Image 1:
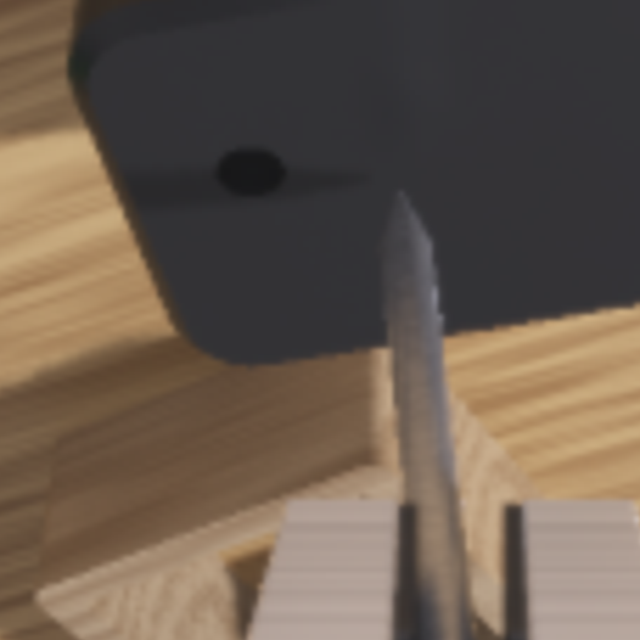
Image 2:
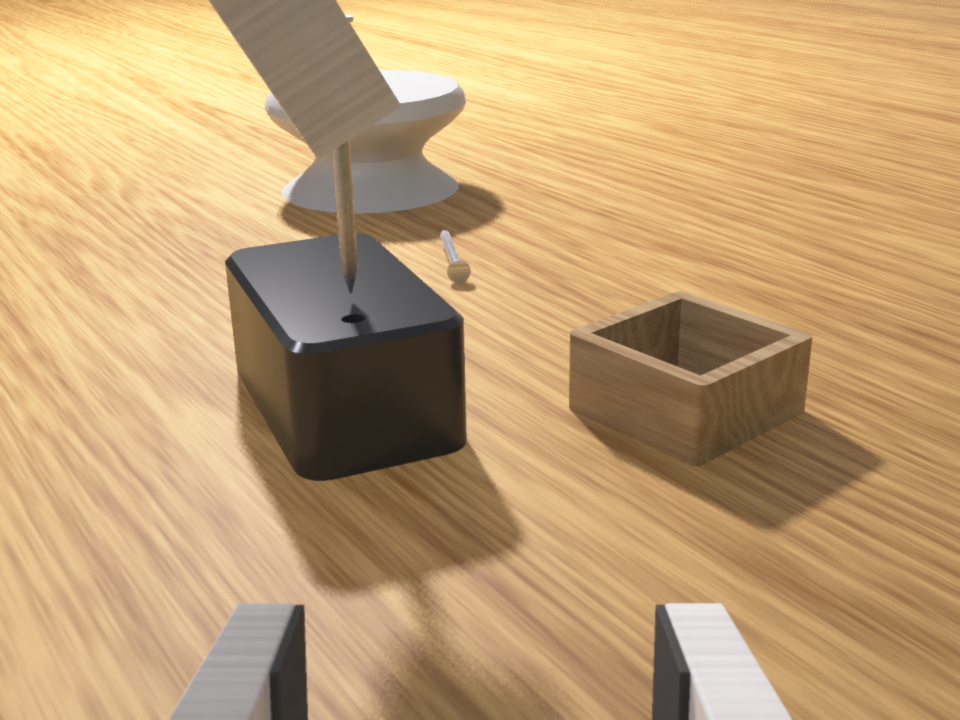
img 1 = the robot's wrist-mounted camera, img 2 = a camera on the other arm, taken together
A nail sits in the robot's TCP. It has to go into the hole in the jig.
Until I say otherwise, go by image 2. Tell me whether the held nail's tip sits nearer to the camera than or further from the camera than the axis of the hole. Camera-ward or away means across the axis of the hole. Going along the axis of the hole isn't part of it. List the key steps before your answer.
Image 2: leading end at (350, 292), hole at (353, 318)
Image 1: leading end at (399, 192), hole at (250, 172)
Let g be the gap along the axis, d the offset away from image 2's camera, and s the offset to the right in image 2
s ≈ -0.1 mm
In image 2 it looks 5.3 mm out along the axis: 0.93 g + 0.37 d = 5.3
In image 1 it looks 10.3 mm across the axis (right is positive): 1.0 d + 0.01 s = 10.3
Solving: g = 1.6 mm, d = 10.3 mm
Answer: further

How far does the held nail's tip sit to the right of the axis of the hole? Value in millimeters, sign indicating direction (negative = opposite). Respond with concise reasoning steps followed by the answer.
Leading end at (350, 292), hole at (353, 318)
Gap along the axis ≈ 1.6 mm
Pushed straight in, it lands at (351, 300)
Its miss has a component of 0.5 px to the left
Scale that way ≈ 4.98 px/mm
Offset = 0.5 / 4.98 = 0.1 mm
Answer: -0.1

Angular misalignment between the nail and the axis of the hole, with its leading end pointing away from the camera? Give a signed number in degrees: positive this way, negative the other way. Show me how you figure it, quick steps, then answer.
If it were straight, the nail would be seen about 70° from end-on
It's seen about 73° from end-on
Its rear end leans 73 - 70 = 3° further from the camera, so its leading end points nearer to the camera
Answer: -3
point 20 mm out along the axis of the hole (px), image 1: (240, 397)
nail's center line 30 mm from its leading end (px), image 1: (438, 555)
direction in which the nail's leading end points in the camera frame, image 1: [-0.10, -0.66, 0.75]
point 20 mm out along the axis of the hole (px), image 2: (346, 221)
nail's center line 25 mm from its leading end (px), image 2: (342, 171)
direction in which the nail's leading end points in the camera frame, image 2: [0.02, 0.94, 0.35]
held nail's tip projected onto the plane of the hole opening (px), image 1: (399, 176)

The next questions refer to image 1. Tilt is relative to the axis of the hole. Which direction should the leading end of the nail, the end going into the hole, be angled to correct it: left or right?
right

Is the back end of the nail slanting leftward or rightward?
It slants rightward.
